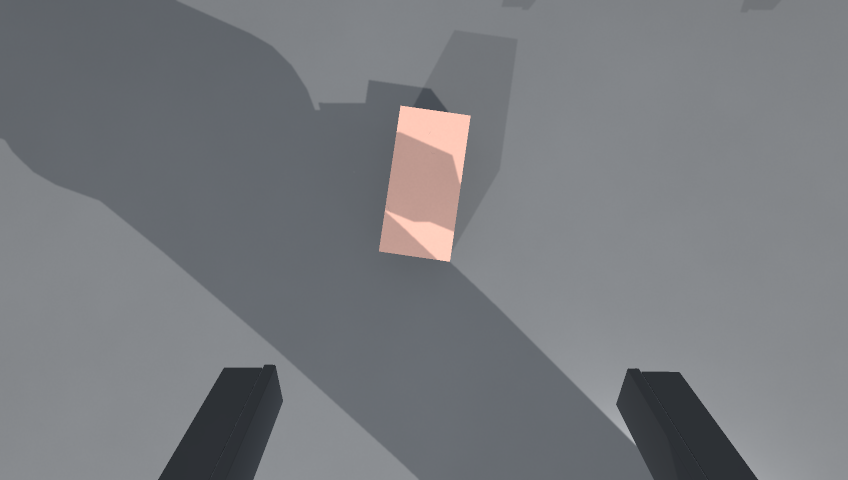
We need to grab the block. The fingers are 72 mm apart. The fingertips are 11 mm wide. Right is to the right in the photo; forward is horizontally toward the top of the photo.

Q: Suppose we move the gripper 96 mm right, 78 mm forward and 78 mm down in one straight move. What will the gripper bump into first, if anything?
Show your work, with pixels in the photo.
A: Path of the gripper's tip: [450, 384] to [671, 131]
Height above the table: 69 mm to -9 mm
After 125 mm, a finger hits the table at [555, 162].
Answer: The table

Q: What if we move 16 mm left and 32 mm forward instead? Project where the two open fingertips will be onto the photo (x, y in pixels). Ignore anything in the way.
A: [208, 228] and [544, 232]

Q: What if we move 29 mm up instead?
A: [208, 446] and [719, 451]
